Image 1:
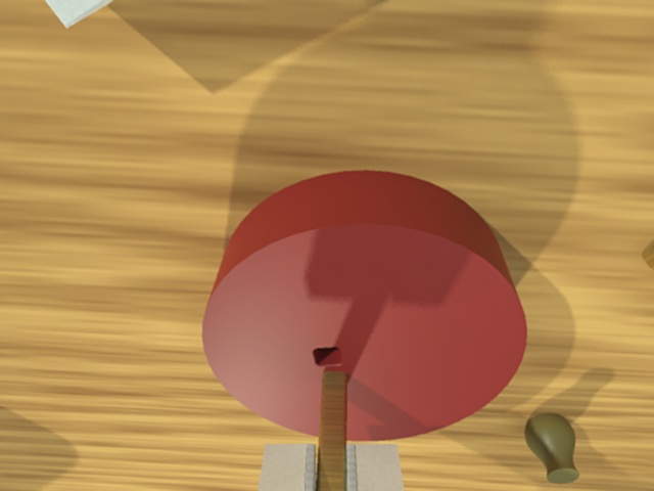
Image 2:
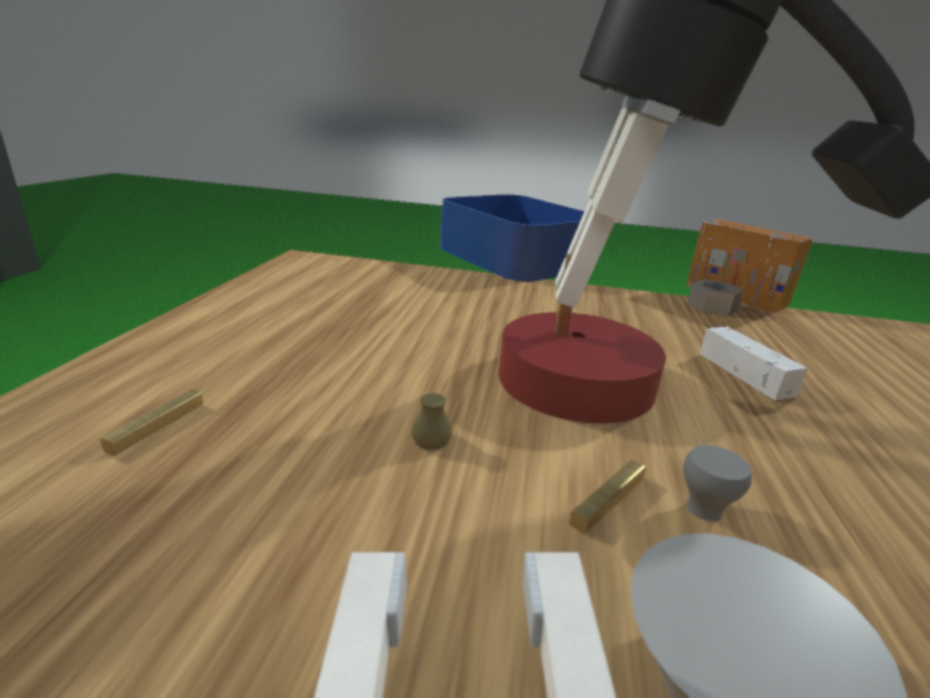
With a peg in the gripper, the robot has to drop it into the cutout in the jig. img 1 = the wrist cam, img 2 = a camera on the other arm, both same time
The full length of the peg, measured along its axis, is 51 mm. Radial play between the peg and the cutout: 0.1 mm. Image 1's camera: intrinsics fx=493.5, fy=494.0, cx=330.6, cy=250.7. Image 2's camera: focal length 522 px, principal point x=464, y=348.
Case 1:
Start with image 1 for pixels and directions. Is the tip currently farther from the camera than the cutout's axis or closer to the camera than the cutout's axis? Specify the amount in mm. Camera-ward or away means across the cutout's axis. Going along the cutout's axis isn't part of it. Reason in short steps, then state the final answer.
Image 1: tip at x=335, y=379, cutout at x=327, y=357
Image 2: tip at x=561, y=333, cutout at x=578, y=334
Let g be the gap along the axis, d the offset away from image 1's camera, and s the offset to the right in image 1
s ≈ 2.6 mm
In image 1 it looks 7.2 mm out along the axis: 0.77 g + 0.64 d - 0.01 s = 7.2
In image 2 it looks -10.9 mm across the axis (right is positive): -1.0 d + 0.09 s = -10.9
Solving: g = 0.1 mm, d = 11.1 mm
Answer: 11.1 mm farther
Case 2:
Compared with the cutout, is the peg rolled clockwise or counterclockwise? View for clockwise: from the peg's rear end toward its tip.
clockwise
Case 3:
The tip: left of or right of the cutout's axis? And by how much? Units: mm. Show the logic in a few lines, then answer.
Tip at x=335, y=379, cutout at x=327, y=357
Gap along the axis ≈ 0.1 mm
Pushed straight in, it lands at x=335, y=379
Its miss has a component of 8.0 px right
Scale that way ≈ 3.07 px/mm
Offset = 8.0 / 3.07 = 2.6 mm
Answer: 2.6 mm right
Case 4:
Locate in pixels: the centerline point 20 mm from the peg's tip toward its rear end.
x=333, y=434
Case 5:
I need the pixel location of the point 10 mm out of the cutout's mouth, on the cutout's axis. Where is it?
x=326, y=383
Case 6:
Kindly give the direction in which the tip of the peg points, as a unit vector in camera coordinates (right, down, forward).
[0.04, -0.62, 0.78]
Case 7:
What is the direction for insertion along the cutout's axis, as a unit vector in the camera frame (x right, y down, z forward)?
[0.04, -0.62, 0.78]
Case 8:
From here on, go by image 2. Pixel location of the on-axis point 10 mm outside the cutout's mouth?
x=581, y=320
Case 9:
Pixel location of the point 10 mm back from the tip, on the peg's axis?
x=563, y=319
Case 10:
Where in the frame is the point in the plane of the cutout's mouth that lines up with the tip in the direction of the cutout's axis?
x=561, y=334
